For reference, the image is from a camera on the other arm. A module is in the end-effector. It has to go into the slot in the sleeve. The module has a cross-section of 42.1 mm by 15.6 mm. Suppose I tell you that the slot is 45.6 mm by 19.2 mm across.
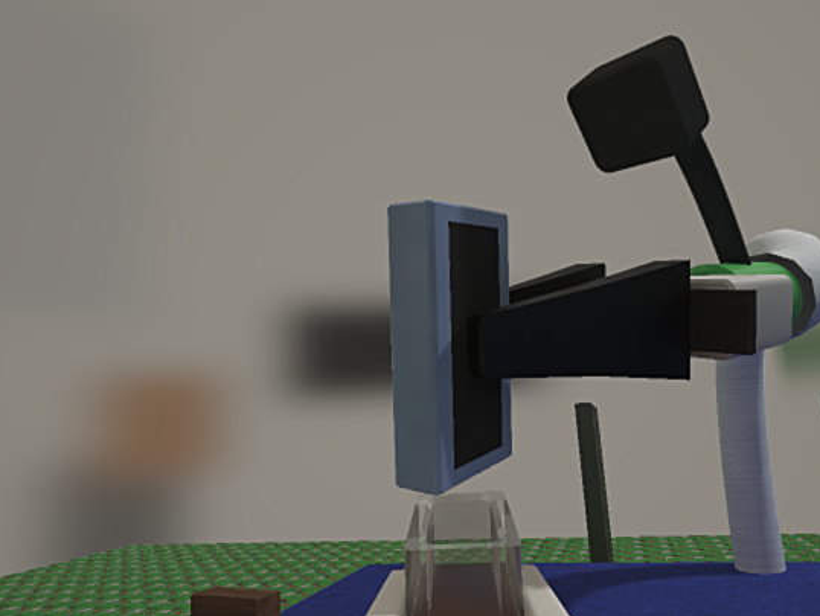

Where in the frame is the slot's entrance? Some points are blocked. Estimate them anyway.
(461, 515)
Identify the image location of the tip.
(458, 470)
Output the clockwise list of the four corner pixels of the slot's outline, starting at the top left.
(432, 496), (489, 494), (500, 539), (424, 542)
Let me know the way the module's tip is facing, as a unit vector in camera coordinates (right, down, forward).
[0.02, 1.00, 0.06]
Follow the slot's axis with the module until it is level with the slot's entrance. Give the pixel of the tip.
(459, 513)
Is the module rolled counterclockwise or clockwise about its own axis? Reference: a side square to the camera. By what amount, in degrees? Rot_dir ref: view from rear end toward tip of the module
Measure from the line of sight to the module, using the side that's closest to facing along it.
35 deg clockwise
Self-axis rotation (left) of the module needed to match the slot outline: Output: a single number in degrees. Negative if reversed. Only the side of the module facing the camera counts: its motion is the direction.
-35
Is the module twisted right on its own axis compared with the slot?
No
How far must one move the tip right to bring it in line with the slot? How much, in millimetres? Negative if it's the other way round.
0.6
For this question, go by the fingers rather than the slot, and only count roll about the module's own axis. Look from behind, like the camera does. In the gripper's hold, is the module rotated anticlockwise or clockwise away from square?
It's rotated anticlockwise by 16 degrees.
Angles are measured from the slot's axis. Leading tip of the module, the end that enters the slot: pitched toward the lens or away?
Away
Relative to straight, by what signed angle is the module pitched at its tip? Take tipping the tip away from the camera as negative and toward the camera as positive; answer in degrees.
-7°
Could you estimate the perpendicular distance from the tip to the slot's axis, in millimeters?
2.7
